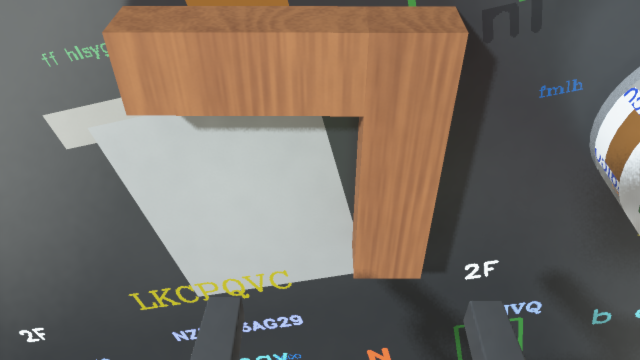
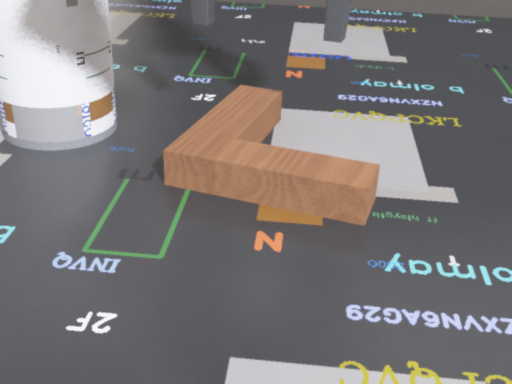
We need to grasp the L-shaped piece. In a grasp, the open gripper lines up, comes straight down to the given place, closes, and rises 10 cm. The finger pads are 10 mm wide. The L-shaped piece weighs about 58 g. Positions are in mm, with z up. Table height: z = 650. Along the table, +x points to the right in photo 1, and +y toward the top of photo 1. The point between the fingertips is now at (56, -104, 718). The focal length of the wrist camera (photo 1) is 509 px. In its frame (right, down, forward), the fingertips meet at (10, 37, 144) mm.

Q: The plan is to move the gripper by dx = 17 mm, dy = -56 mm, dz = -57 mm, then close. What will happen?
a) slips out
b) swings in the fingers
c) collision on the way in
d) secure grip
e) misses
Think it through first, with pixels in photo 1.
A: Open fingertips: (310, 275) and (454, 277)
Their height above the table: 11 mm
Way in: clear.
Between the pads: nothing. They close 4 mm to the side of it.
Answer: e

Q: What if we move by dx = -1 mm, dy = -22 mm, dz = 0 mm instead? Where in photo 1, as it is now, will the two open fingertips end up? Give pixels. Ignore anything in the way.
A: (246, 350) and (449, 353)

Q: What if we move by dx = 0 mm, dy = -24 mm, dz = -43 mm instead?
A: (263, 250) and (430, 252)

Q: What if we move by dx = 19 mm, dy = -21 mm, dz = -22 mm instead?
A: (312, 290) and (496, 293)

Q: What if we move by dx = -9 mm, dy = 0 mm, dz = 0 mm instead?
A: (212, 307) and (435, 311)

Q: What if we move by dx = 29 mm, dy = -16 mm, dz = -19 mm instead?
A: (342, 288) and (532, 291)

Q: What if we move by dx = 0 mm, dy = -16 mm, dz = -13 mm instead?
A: (253, 302) and (448, 305)

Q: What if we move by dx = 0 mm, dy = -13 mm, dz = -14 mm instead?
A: (252, 296) and (449, 299)
